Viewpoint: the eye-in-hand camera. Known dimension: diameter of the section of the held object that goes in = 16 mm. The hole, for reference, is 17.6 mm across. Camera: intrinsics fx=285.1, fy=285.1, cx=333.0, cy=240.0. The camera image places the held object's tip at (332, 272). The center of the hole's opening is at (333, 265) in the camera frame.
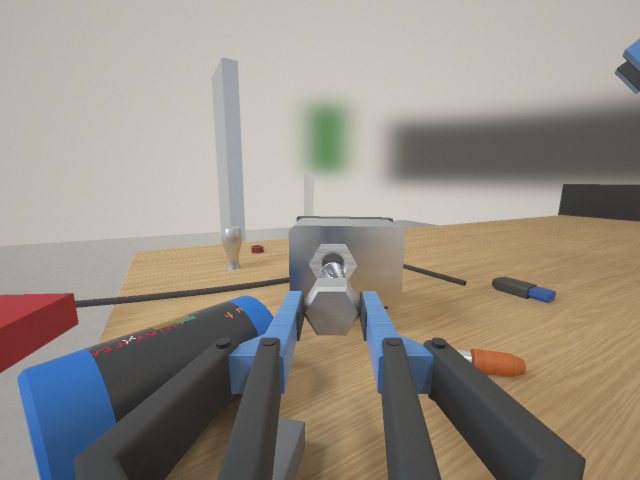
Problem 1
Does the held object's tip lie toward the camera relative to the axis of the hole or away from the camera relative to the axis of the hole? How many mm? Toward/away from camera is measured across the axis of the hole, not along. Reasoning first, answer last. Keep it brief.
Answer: Tip at (332, 272), hole at (333, 265)
Gap along the axis ≈ 17.3 mm
Pushed straight in, it lands at (332, 265)
Its miss has a component of 0.8 px away from the camera
Scale that way ≈ 1.29 px/mm
Offset = 0.8 / 1.29 = 0.6 mm
So: Away, 0.6 mm
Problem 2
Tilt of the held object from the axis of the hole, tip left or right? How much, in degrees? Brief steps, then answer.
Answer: Tip at (332, 272)
50 mm back along its center line: (332, 302)
If it were straight, that would be at (332, 302)
The difference has a component of 0.6 px left
At about 1.94 px/mm, that's 0.6 / 1.94 = 0.3 mm
Its rear end leans asin(0.3 / 50) = 0° that way
So: 0°
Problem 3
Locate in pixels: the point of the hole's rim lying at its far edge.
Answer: (333, 276)
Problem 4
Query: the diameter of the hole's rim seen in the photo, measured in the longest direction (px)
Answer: 23 px
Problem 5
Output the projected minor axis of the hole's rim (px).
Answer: 22 px
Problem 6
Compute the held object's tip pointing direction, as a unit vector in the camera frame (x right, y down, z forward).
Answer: [0.01, -0.19, 0.98]
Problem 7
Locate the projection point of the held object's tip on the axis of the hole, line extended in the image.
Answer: (333, 272)
